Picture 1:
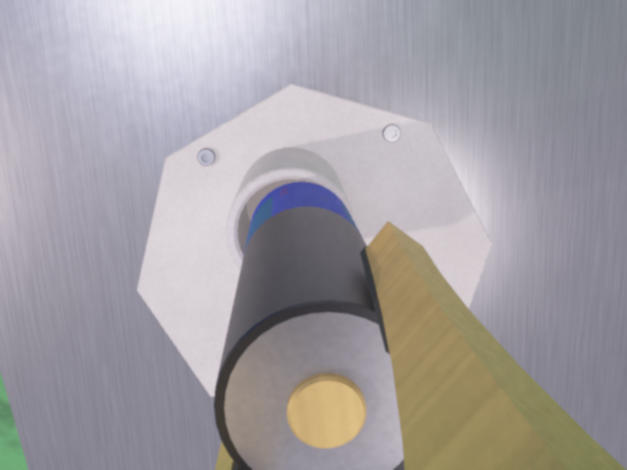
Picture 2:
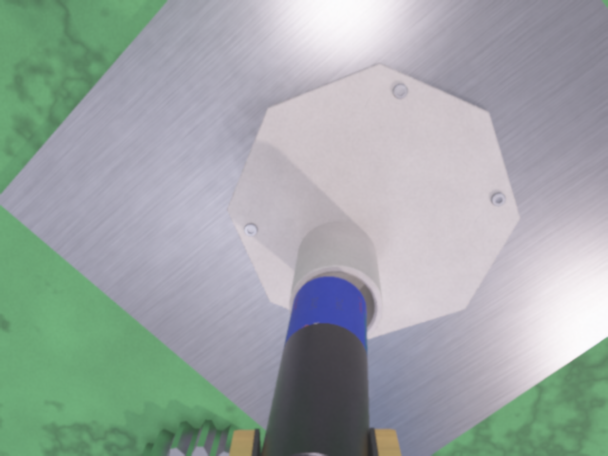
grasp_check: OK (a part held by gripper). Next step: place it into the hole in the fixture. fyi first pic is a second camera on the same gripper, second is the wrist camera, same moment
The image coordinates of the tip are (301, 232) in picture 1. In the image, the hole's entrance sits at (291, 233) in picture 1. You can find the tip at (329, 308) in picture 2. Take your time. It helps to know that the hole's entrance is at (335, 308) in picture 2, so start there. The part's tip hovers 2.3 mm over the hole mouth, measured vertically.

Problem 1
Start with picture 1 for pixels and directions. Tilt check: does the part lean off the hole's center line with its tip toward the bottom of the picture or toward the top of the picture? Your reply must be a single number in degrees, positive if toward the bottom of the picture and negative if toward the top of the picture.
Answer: 1
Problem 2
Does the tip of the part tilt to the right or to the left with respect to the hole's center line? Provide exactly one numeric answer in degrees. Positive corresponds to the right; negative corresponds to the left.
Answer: -1
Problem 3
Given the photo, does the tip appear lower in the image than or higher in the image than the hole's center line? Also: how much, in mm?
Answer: 0.8 mm higher
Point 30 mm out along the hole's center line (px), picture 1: (291, 280)
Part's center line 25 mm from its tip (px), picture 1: (306, 267)
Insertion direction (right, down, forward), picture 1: [-0.04, -0.26, 0.97]
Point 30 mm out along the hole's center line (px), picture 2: (334, 369)
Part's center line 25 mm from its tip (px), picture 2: (324, 358)
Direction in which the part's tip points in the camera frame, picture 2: [0.08, -0.36, 0.93]
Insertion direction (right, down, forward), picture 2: [0.06, -0.36, 0.93]
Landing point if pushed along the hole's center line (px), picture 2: (329, 305)
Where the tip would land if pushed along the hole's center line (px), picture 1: (301, 229)
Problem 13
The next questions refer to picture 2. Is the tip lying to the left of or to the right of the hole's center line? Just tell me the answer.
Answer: Left
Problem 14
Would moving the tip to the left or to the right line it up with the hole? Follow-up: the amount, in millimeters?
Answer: 1.9 mm right
